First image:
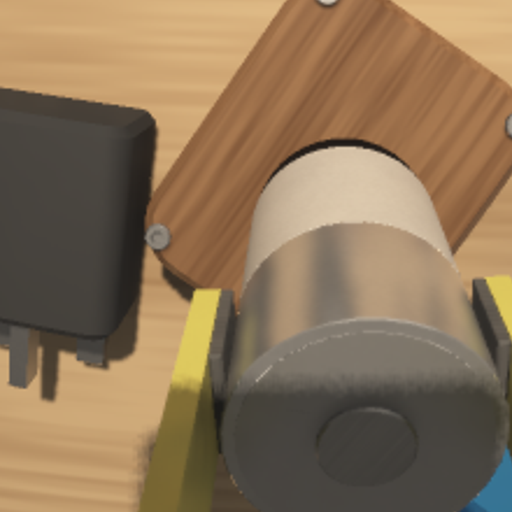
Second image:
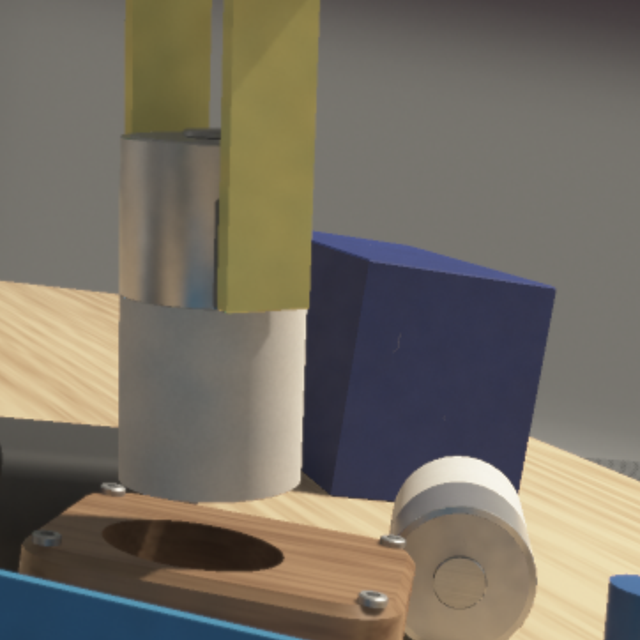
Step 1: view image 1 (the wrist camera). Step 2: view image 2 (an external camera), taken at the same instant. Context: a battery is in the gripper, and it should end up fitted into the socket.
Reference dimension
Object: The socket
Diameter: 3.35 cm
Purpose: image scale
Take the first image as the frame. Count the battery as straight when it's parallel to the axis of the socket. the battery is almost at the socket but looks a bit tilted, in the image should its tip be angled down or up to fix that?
its tip should be angled down.

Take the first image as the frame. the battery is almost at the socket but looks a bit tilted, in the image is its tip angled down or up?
its tip is angled up.

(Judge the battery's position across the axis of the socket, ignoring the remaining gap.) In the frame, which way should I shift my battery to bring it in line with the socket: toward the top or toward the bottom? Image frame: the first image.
bottom

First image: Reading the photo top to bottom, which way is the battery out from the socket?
Toward the top

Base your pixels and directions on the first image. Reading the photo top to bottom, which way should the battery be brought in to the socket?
Toward the bottom
